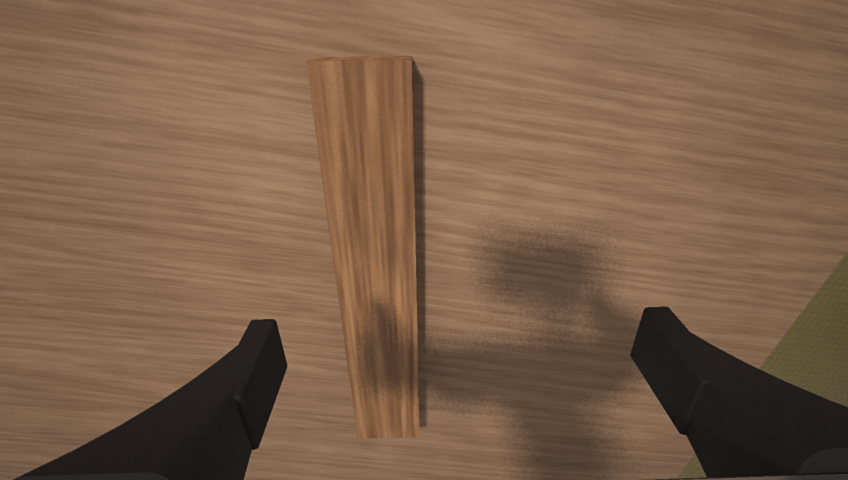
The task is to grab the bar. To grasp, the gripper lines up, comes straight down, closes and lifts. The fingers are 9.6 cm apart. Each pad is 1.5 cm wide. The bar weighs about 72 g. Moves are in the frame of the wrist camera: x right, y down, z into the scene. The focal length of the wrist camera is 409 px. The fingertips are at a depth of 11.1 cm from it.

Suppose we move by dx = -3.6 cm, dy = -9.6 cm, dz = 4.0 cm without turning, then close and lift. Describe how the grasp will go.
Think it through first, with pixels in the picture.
Open fingertips: (222, 55) and (482, 48)
Their height above the table: 0.7 cm
Way in: clear.
The fingers overlap it by 0.9 cm from their tips.
Width at the pads: 3.6 cm
Once gripped, the pads press on it head-on.
Weight: about 72 g
Center of mass: (378, 288), 10.2 cm horizontally from the middle of where it's gripped
The pads can hold that.
Answer: It's held firmly, and lifts cleanly.

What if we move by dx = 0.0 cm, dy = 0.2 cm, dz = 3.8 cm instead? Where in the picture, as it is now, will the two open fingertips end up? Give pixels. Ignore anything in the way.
(318, 321) and (582, 313)

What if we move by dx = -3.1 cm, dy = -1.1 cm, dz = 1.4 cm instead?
(195, 295) and (510, 285)
